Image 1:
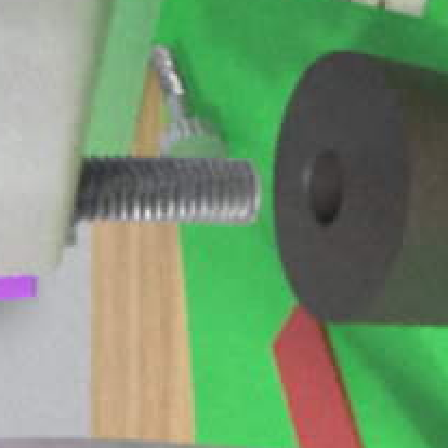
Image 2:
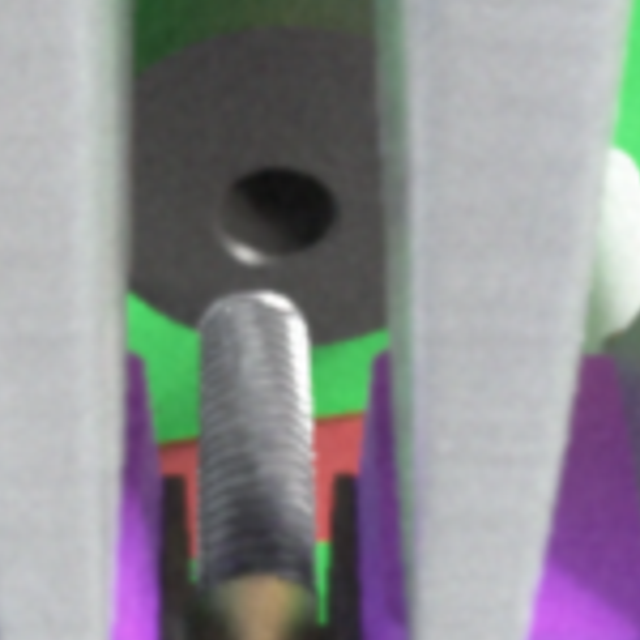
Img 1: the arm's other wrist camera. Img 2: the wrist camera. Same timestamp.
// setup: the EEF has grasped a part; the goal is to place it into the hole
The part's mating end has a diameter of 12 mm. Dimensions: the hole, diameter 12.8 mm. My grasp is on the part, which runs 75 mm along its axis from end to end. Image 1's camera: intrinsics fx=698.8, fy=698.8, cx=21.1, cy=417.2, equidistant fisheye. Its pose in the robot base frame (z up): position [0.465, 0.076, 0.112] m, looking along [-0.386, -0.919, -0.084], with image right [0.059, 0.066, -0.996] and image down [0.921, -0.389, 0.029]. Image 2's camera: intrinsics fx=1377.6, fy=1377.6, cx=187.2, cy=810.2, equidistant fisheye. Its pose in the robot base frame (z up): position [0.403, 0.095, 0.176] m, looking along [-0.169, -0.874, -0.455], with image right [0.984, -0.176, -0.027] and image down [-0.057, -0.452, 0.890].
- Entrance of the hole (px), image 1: x=322, y=186
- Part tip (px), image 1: x=249, y=192
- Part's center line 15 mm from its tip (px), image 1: x=167, y=189
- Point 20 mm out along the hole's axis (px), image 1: x=212, y=177
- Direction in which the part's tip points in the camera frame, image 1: [1.00, -0.05, 0.07]
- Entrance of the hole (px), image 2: x=276, y=217
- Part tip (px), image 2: x=251, y=328
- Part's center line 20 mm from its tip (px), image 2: x=254, y=465
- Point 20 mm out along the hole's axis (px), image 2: x=280, y=338
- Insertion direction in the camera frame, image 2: [0.03, -0.89, 0.46]
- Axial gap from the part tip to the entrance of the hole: 10.1 mm
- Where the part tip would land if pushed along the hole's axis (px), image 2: x=251, y=269
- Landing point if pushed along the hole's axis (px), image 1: x=300, y=196
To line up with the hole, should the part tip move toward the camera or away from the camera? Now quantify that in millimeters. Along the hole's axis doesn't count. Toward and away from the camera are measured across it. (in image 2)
Toward, 7.7 mm
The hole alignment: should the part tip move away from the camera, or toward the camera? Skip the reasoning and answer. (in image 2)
Toward
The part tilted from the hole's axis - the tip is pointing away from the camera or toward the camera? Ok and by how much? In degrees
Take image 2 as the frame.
Toward, 1°
